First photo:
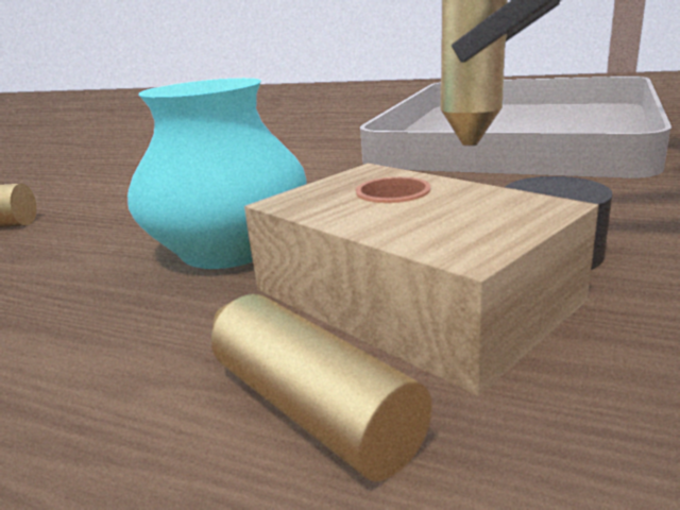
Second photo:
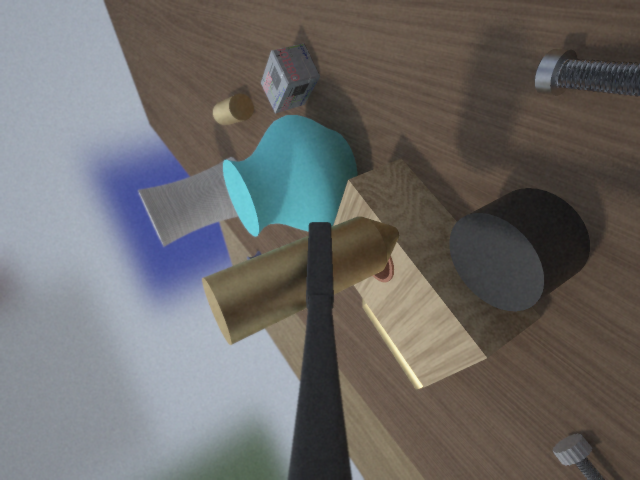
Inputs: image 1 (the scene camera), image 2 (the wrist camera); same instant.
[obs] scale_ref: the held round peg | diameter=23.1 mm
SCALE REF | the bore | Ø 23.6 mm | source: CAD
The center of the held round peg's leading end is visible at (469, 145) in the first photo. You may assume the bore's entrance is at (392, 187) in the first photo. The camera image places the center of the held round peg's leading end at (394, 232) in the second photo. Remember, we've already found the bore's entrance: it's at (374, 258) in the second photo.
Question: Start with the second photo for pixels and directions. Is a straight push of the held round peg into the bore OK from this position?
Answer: No. Tilt the held round peg's tail end 2° down in the image and 3° away from the camera, pivoting on its tip. Shift the held round peg 5.9 mm down in the image and 39.0 mm away from the camera. Then slide it straight in.
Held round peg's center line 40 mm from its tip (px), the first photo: (473, 35)
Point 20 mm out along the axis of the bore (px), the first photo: (390, 132)
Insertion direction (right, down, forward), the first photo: [0.08, 0.91, 0.41]
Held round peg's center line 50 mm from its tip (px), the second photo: (284, 281)
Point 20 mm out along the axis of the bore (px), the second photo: (341, 274)
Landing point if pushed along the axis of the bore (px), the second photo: (408, 225)
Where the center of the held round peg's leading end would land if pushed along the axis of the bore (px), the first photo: (469, 164)
